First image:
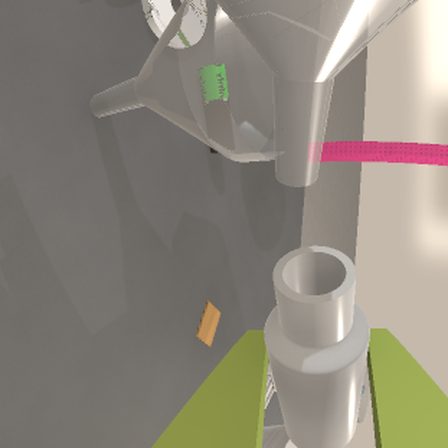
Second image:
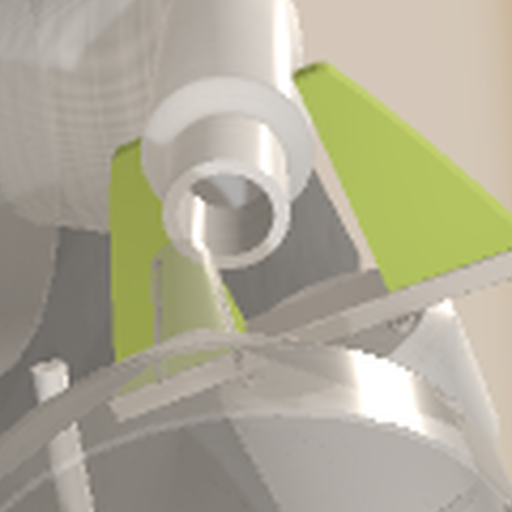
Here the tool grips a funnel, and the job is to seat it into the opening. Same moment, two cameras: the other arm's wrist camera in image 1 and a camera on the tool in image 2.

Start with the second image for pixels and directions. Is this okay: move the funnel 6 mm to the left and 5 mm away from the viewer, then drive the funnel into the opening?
No. That move goes the wrong way. Tilt the funnel's back end 7 degrees to the left, pivoting on its tip. Shift the funnel 6 mm to the right and 5 mm away from the viewer. Then guide it straight in.
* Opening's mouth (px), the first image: (314, 272)
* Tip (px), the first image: (296, 175)
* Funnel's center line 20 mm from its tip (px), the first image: (301, 97)
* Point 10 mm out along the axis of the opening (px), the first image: (313, 242)
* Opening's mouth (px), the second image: (226, 215)
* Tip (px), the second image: (183, 266)
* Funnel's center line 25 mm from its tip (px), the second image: (199, 364)
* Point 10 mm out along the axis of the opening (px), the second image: (225, 245)
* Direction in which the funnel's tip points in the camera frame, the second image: [-0.11, -0.72, 0.69]
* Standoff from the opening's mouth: 25 mm
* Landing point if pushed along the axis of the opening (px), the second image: (189, 189)
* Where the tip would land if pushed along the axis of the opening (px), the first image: (302, 254)
